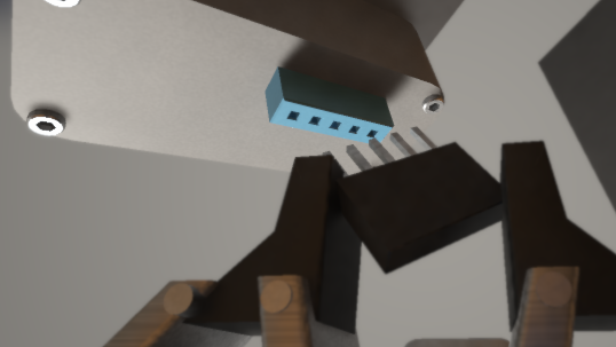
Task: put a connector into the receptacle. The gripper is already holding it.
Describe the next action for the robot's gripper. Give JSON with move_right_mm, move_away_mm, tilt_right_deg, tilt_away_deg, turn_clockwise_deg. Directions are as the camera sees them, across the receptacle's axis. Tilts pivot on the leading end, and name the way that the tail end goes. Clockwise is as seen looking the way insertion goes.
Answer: {"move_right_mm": -6.5, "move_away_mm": 7.7, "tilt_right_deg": -18, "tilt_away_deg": 8, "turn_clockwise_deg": 22}
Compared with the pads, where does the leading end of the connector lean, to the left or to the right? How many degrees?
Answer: 36.5 deg left
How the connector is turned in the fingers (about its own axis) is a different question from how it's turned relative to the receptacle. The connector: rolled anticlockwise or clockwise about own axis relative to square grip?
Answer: Clockwise
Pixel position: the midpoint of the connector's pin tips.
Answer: (372, 141)
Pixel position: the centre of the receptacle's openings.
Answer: (336, 125)
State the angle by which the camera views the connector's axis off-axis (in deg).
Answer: 47.8
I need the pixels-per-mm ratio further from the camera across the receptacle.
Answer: 2.9
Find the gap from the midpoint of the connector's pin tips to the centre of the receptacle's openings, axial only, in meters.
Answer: 0.0130
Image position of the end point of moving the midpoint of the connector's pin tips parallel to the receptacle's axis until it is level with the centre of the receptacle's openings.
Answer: (358, 95)
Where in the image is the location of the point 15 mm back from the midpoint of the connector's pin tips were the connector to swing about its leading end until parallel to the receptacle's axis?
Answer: (390, 203)
